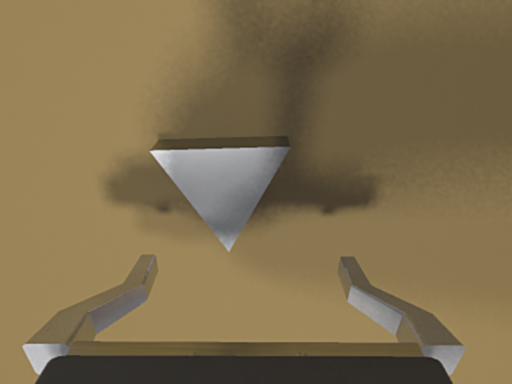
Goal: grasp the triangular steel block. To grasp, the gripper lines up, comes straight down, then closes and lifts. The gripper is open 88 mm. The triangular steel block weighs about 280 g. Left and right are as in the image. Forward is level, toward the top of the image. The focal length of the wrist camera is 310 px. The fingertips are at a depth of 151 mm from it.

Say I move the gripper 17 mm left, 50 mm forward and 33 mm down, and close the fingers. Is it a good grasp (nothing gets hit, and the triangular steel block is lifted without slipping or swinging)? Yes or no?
Yes
